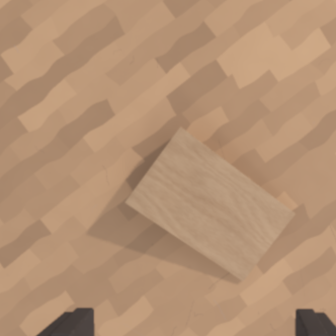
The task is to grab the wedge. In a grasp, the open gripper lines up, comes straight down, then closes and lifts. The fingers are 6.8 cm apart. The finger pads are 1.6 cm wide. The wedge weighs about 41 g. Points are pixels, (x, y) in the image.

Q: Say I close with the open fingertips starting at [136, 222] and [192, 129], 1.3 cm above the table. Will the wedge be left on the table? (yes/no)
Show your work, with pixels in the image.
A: Way in: clear.
The fingers overlap it by 1.0 cm from their tips.
Width at the pads: 5.7 cm
Once gripped, the pads press on it head-on.
Weight: about 41 g
Center of mass: [199, 196], 2.6 cm horizontally from the middle of where it's gripped
The pads can hold that.
Answer: no
